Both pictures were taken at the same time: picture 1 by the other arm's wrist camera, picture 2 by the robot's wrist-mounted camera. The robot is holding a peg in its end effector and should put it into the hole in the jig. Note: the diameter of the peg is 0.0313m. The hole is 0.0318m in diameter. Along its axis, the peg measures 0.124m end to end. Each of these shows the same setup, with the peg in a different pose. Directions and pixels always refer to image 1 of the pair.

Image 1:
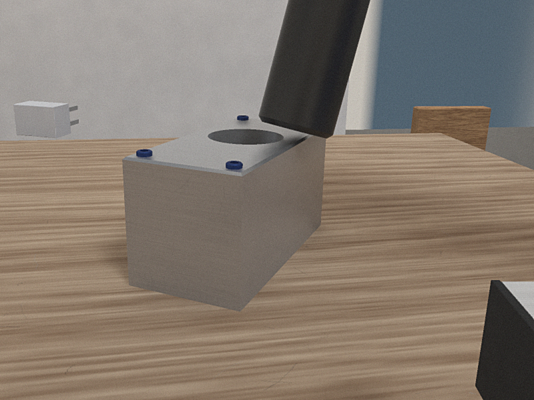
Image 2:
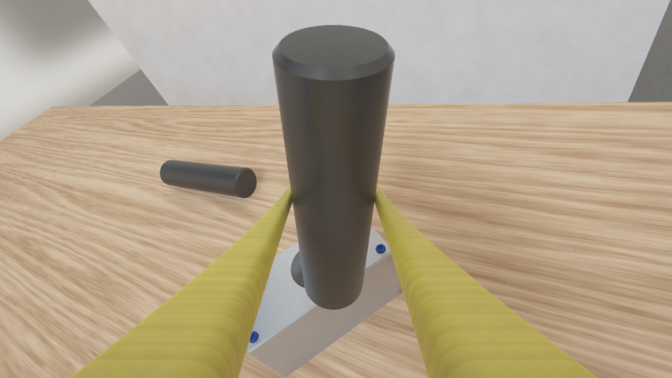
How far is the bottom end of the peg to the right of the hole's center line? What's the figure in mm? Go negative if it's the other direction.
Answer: 20
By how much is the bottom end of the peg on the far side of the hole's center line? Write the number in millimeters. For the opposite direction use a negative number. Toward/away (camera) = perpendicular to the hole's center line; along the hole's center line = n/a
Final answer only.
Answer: -5
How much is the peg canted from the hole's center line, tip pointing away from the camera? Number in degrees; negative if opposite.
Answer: -11
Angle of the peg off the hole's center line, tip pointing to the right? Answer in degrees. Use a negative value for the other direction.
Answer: -13
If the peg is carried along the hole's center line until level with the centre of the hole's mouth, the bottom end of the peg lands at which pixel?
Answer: (293, 140)

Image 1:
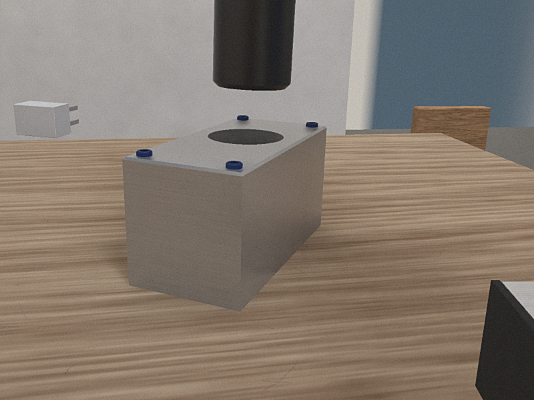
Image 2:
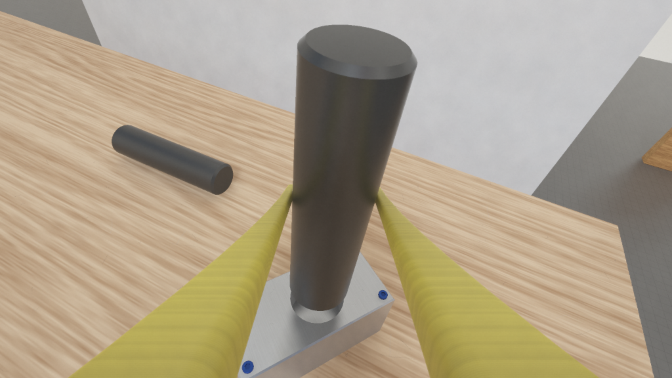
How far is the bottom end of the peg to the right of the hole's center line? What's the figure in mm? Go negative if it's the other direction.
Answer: 2
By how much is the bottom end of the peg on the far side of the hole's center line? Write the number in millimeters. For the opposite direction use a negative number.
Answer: -3
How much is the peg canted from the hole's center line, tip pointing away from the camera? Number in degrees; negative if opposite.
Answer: -1
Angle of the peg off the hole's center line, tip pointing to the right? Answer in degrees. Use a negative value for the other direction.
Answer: -1
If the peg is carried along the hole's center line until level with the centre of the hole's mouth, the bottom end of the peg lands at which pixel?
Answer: (250, 137)

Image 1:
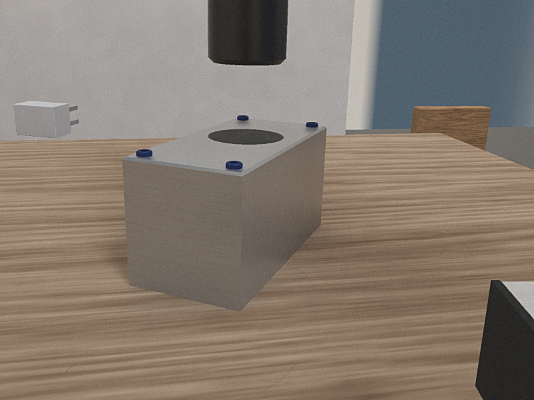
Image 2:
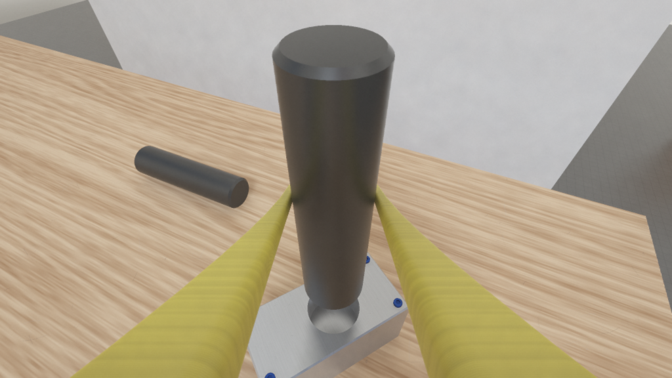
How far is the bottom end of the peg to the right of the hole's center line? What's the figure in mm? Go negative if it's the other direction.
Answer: 0
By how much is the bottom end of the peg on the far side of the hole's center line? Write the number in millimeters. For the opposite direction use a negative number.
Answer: 0
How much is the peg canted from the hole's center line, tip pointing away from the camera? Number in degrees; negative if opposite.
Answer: 0
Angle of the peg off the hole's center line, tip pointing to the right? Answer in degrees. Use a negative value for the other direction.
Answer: 0
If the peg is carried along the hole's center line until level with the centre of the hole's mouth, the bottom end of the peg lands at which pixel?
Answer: (245, 136)

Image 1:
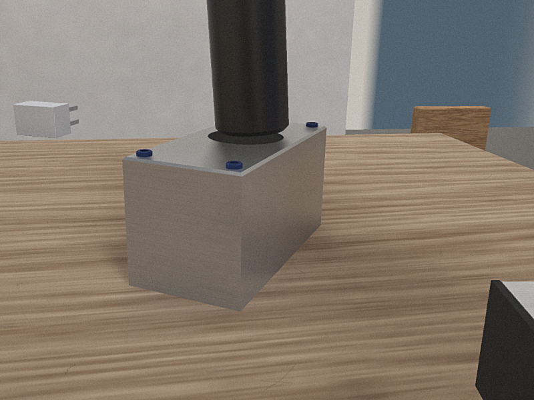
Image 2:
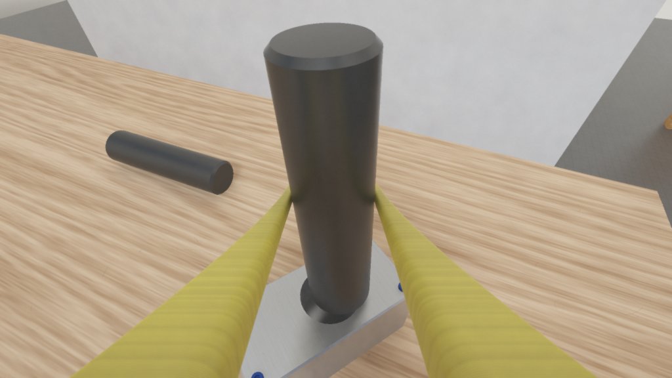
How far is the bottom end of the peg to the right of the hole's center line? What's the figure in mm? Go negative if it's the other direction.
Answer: 3
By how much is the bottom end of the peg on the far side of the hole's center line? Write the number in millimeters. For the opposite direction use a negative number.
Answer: 5
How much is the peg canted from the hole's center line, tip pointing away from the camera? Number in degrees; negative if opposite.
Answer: -1
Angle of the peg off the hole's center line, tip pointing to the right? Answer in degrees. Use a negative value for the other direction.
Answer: 4
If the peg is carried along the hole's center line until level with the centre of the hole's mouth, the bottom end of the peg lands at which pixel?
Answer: (252, 134)
